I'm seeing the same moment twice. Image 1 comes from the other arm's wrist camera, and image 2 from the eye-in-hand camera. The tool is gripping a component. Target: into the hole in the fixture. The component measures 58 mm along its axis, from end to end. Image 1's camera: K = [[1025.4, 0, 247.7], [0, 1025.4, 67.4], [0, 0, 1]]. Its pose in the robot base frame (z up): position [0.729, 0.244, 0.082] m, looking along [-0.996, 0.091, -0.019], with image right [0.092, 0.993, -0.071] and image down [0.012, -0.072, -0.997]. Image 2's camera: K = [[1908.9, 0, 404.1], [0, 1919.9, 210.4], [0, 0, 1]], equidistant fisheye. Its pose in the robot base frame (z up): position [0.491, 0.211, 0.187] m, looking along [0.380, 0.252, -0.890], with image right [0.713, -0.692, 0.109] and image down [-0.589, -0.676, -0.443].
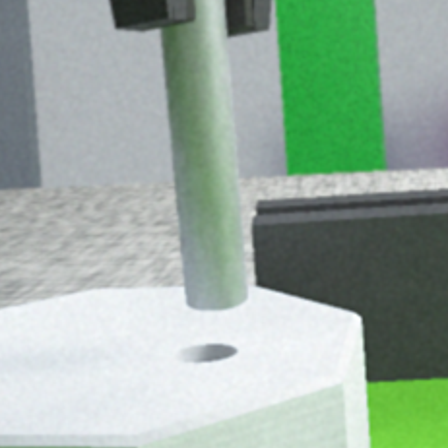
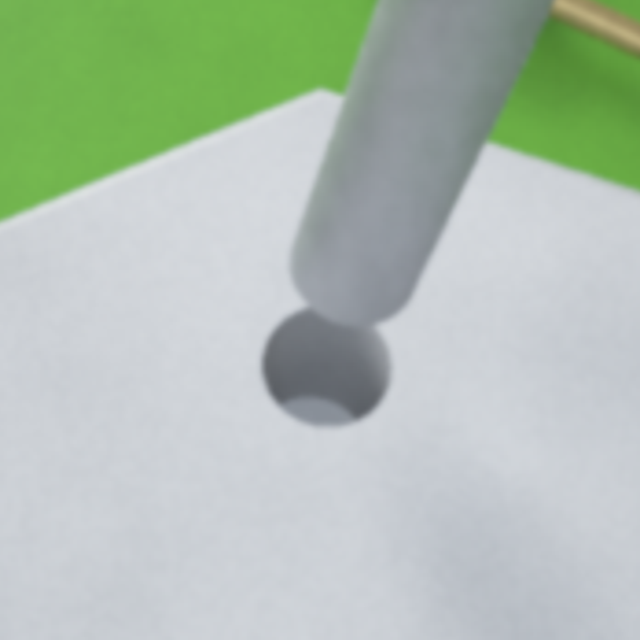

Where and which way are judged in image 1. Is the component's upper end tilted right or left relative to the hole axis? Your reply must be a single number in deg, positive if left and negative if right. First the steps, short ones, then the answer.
Tip at x=217, y=298
30 mm back along its center line: x=202, y=135
If it were straight, that would be at x=204, y=131
The difference has a component of 2.9 px left
At about 5.7 px/mm, that's 2.9 / 5.7 = 0.5 mm
Its upper end leans asin(0.5 / 30) = 1° that way, so its tip points right
Answer: 1

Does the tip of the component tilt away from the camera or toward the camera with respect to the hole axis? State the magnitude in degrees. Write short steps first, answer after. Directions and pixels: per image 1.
If it were straight, the component would be seen about 76° from end-on
It's seen about 68° from end-on
Its upper end leans 76 - 68 = 8° toward the camera, so its tip points away from the camera
Answer: Away, 8°

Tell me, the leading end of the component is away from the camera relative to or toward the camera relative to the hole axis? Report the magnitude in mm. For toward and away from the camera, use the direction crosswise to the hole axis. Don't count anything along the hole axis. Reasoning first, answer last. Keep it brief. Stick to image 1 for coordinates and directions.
Image 1: tip at x=217, y=298, hole at x=206, y=352
Image 2: tip at x=353, y=267, hole at x=327, y=365
Let g be the gap along the axis, d the offset away from image 1's camera, and s the offset to the right in image 1
s ≈ 2.6 mm
In image 1 it looks 9.1 mm out along the axis: 0.96 g + 0.28 d = 9.1
In image 2 it looks 8.6 mm out along the axis: 0.38 g - 0.72 d + 0.58 s = 8.6
Solving: g = 10.7 mm, d = -4.2 mm
Answer: Toward, 4.2 mm

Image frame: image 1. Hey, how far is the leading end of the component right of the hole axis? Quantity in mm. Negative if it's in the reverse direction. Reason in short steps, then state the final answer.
Tip at x=217, y=298, hole at x=206, y=352
Gap along the axis ≈ 10.7 mm
Pushed straight in, it lands at x=221, y=358
Its miss has a component of 14.6 px right
Scale that way ≈ 5.55 px/mm
Offset = 14.6 / 5.55 = 2.6 mm
Answer: 2.6
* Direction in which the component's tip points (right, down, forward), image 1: [0.08, 0.98, 0.16]
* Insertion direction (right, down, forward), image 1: [0.07, 1.00, 0.02]
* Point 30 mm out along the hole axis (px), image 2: x=355, y=218
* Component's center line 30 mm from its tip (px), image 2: x=436, y=68
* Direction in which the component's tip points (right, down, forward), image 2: [-0.22, 0.51, 0.83]
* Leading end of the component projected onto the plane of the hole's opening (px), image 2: x=343, y=317

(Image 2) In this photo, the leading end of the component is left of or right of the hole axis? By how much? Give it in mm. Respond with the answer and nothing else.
Right, 0.6 mm
